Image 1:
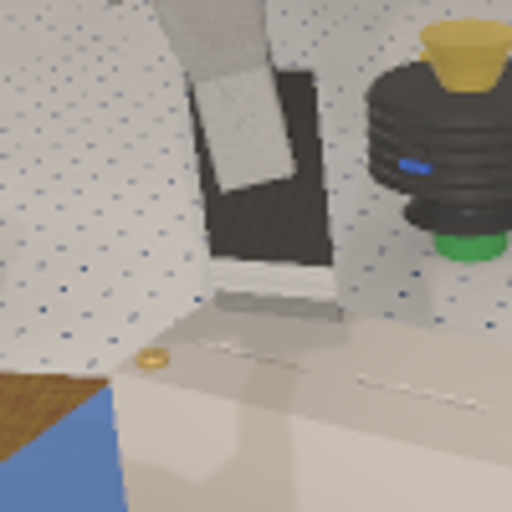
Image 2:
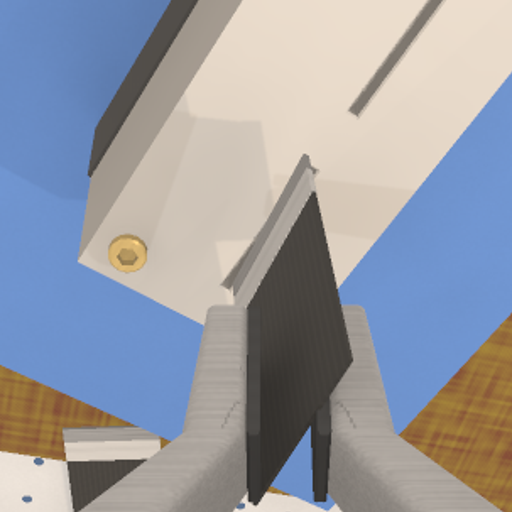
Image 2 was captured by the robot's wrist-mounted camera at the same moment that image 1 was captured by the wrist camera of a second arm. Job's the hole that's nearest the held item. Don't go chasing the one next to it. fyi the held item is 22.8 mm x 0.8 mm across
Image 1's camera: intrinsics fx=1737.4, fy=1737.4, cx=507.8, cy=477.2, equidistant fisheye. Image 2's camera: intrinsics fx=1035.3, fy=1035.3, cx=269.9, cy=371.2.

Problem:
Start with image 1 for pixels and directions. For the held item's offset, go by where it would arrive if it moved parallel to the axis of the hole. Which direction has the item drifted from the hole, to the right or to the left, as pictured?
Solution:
It has drifted to the right.
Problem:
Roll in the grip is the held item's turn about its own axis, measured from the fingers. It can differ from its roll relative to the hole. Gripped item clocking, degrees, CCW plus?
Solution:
-26°
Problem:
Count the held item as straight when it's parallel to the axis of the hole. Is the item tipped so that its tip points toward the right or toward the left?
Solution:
Its tip points toward the right.
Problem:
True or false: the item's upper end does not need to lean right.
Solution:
false
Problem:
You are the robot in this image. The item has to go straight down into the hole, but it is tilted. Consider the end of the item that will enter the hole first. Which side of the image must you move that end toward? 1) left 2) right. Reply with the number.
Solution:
1
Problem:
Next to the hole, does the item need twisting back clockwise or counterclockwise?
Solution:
clockwise
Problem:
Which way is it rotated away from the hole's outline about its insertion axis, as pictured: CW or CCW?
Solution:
CCW
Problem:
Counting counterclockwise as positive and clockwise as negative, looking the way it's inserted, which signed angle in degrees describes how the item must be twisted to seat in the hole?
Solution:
-8°
